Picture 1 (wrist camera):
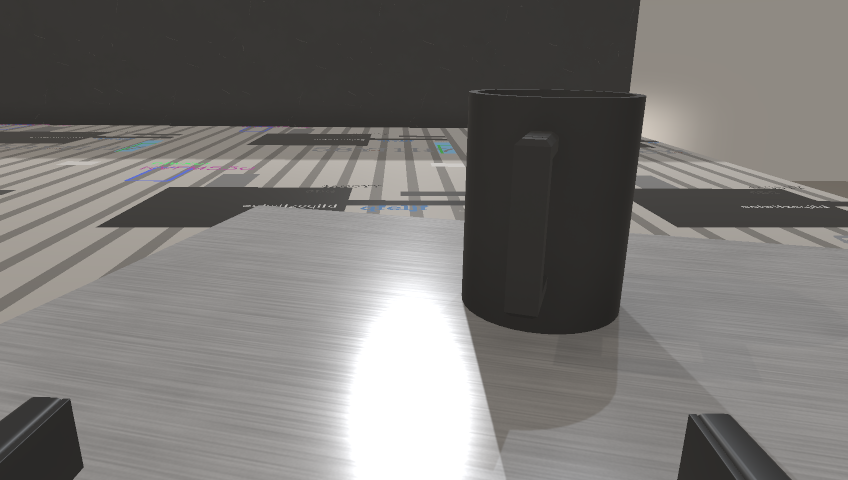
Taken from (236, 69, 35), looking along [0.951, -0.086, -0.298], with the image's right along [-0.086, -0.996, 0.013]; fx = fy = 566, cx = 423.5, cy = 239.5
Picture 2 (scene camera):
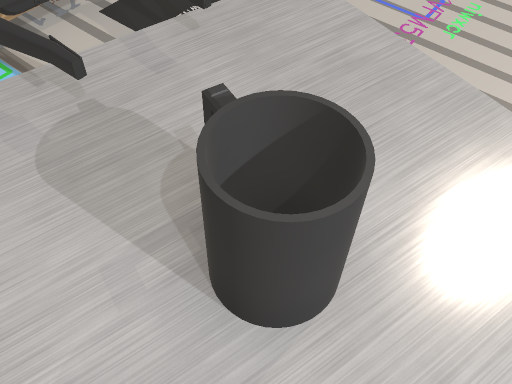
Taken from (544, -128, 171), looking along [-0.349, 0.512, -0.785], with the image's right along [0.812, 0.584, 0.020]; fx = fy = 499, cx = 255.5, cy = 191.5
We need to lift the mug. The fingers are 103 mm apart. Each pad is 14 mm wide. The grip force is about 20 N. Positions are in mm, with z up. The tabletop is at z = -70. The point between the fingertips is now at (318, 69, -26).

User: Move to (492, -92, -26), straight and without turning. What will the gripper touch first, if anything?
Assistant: The mug

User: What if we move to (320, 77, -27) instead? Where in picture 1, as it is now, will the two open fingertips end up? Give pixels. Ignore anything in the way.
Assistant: (40, 428) and (633, 443)

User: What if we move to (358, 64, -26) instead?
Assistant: (182, 328) and (614, 338)

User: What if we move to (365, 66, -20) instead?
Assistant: (184, 291) and (600, 300)

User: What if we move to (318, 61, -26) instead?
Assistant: (129, 430) and (729, 446)

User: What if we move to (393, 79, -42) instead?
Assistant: (174, 324) and (512, 332)
